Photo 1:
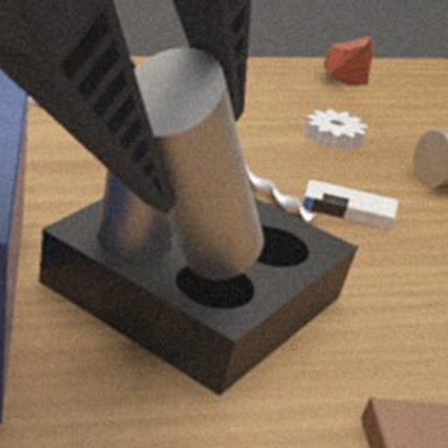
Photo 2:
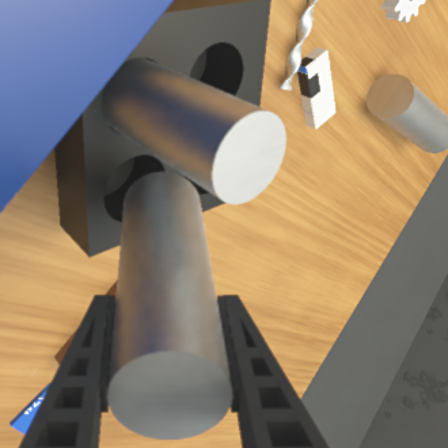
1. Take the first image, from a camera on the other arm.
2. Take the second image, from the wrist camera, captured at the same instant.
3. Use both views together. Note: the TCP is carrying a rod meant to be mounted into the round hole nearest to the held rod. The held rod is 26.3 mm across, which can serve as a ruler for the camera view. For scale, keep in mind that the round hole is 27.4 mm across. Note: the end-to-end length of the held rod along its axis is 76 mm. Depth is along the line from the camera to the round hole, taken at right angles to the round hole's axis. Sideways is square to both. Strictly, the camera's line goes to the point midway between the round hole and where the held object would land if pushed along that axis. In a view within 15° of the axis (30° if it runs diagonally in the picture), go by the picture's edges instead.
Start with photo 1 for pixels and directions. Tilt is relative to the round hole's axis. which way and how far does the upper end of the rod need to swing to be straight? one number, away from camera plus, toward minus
+31°
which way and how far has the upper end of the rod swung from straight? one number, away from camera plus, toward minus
-31°
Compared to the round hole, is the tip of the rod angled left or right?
Right.
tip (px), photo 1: (222, 243)
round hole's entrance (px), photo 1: (215, 284)
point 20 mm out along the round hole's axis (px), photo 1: (227, 234)
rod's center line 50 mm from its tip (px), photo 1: (191, 154)
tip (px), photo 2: (161, 205)
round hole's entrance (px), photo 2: (136, 189)
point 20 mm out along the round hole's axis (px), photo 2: (168, 214)
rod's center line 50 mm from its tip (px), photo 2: (166, 308)
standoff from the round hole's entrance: 15.8 mm
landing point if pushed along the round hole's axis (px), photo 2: (136, 186)
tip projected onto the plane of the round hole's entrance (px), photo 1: (212, 282)
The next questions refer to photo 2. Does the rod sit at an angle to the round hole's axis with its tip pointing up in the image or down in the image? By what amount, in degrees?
up, 24°
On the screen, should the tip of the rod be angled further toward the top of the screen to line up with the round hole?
No
